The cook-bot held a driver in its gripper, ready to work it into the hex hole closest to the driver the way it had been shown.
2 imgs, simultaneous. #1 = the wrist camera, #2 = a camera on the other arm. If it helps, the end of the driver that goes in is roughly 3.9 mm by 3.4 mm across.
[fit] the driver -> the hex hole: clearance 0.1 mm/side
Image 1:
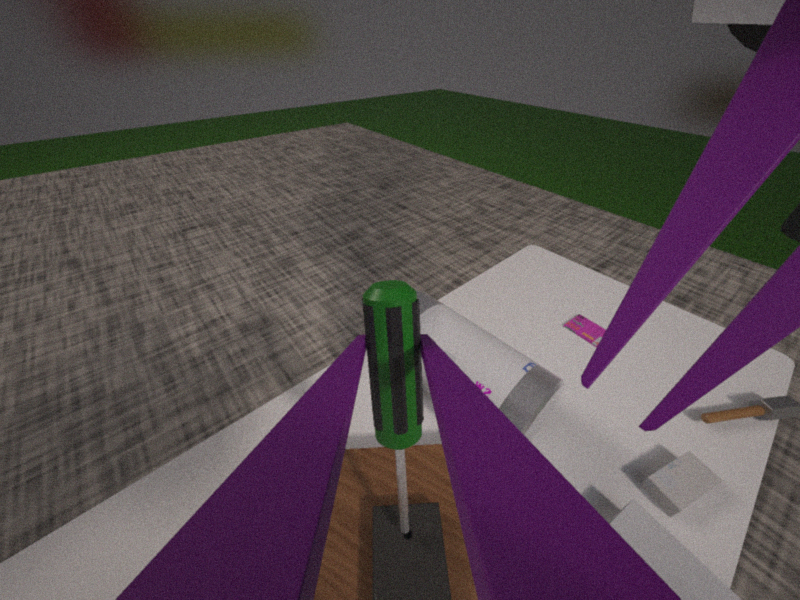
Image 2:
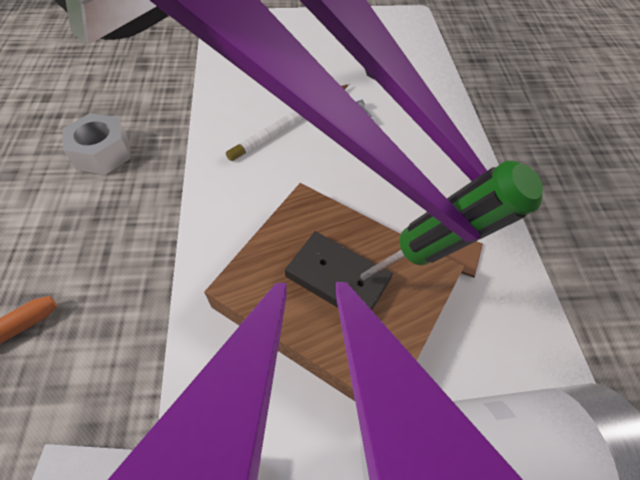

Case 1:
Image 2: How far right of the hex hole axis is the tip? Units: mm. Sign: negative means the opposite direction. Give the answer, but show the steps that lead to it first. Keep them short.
Tip at (363, 276), hex hole at (360, 283)
Gap along the axis ≈ 5.3 mm
Pushed straight in, it lands at (362, 281)
Its miss has a component of 1.0 px right
Scale that way ≈ 1.86 px/mm
Offset = 1.0 / 1.86 = 0.5 mm
So: 0.5
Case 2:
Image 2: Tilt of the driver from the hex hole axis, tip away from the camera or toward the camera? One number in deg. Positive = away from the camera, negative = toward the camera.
5
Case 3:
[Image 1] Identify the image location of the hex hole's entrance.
(407, 533)
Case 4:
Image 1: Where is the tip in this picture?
(404, 529)
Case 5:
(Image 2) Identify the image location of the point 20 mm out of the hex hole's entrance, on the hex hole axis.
(365, 265)
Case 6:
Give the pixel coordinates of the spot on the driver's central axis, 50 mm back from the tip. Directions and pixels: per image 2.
(417, 245)
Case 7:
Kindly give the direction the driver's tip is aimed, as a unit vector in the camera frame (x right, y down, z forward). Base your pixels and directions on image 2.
[-0.37, 0.35, 0.86]
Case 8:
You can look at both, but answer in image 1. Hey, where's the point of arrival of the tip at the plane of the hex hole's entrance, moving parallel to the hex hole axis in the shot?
(404, 533)
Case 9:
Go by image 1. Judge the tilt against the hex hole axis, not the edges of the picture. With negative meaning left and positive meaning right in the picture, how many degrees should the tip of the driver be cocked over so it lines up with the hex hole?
-5°
